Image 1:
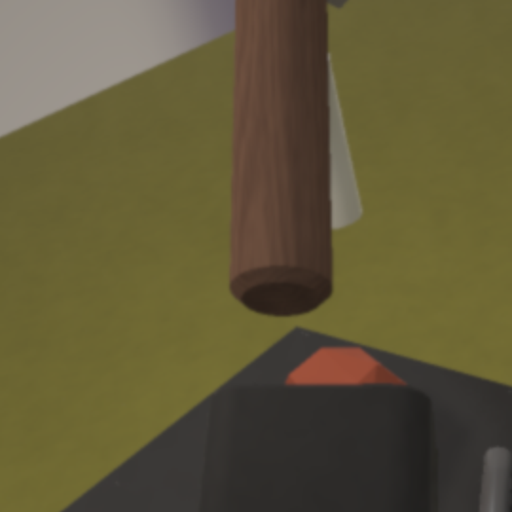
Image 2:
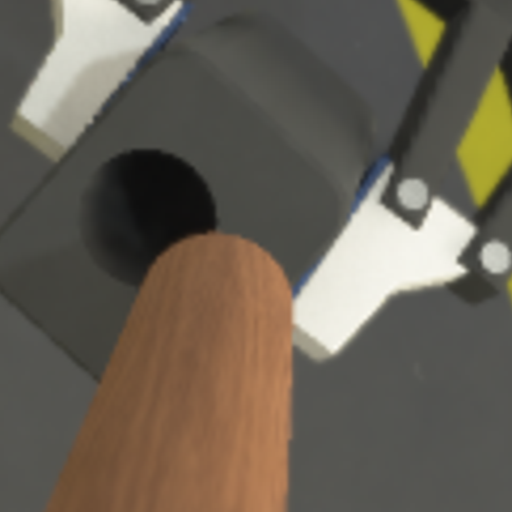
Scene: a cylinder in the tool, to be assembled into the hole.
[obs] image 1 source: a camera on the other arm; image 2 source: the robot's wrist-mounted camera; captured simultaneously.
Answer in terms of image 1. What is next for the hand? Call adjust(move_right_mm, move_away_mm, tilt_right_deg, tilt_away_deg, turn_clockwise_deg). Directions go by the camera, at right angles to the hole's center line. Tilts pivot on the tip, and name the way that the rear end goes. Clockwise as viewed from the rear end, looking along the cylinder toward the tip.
adjust(13.2, 0.8, 4, 2, 0)
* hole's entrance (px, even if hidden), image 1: (353, 426)
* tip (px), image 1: (281, 300)
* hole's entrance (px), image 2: (147, 218)
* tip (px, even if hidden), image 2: (217, 306)
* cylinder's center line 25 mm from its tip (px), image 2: (204, 361)
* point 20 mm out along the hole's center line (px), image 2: (119, 248)
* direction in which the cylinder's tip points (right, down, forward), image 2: [0.04, -0.15, 0.99]
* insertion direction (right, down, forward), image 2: [0.12, -0.14, 0.98]
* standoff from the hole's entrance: 0.022 m
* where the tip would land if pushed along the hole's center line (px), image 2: (238, 268)
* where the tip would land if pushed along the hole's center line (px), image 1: (272, 420)
